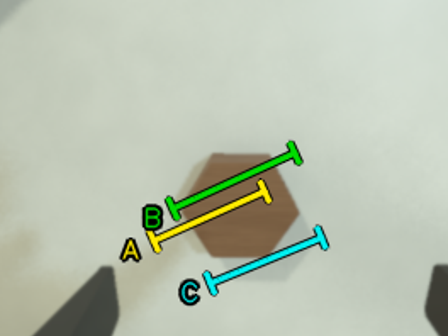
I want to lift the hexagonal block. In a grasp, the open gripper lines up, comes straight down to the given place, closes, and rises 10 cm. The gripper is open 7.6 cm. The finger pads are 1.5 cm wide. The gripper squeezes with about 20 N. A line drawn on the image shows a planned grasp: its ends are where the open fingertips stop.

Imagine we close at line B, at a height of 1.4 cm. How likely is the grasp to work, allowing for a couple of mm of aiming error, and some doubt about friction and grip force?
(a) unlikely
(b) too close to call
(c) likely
c
